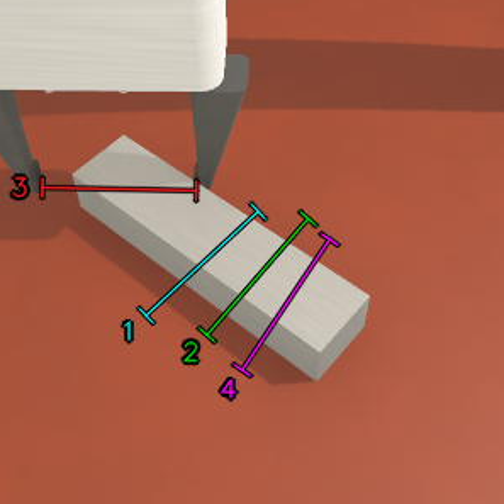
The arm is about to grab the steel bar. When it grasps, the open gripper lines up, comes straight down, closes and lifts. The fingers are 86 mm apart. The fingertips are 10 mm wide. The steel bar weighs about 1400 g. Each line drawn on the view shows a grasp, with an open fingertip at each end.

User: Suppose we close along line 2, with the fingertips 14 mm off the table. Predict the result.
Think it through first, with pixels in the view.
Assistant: Open fingertips: [206, 334] and [308, 218]
Way in: clear.
The fingers overlap it by 13 mm from their tips.
Width at the pads: 38 mm
Once gripped, the pads press on it head-on.
Weight: about 1400 g
Center of mass: [211, 246], 30 mm horizontally from the middle of where it's gripped
That's more twist than the pads can resist.
Answer: It swings in the fingers, since they grip too far from its center of mass.
